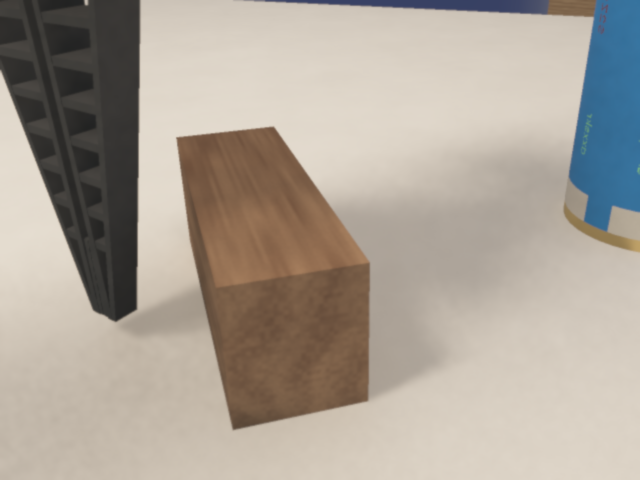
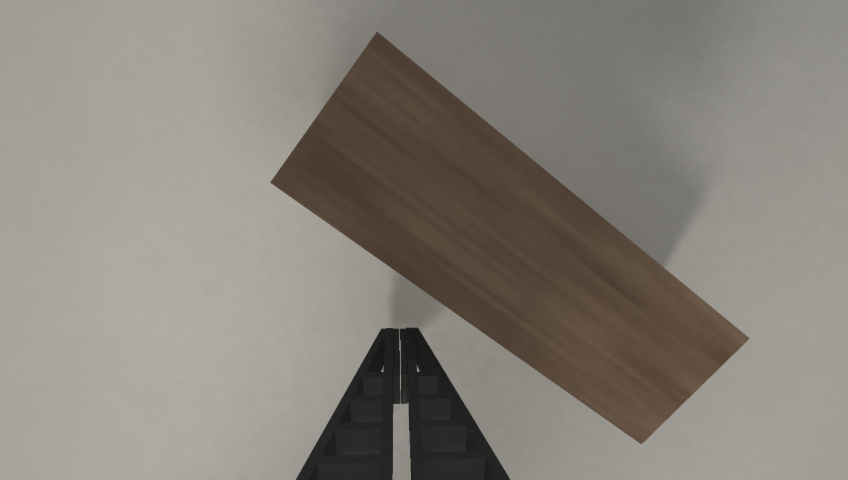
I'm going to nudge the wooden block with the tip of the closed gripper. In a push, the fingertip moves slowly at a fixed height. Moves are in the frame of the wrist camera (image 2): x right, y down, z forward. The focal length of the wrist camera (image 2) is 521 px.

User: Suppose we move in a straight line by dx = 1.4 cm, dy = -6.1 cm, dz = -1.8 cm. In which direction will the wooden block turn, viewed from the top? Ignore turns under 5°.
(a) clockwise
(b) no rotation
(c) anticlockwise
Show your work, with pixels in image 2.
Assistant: The push goes from (399, 340) to (448, 132).
In image 2, it goes mostly up.
The center of mass is at (507, 237). Projected to the push's height, it's at (497, 223).
The push's line passes left of the center of mass.
Pushing up, left of the center of mass, turns it clockwise.
Answer: a

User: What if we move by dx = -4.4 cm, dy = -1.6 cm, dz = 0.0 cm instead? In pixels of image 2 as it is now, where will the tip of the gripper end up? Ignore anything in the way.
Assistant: (258, 287)
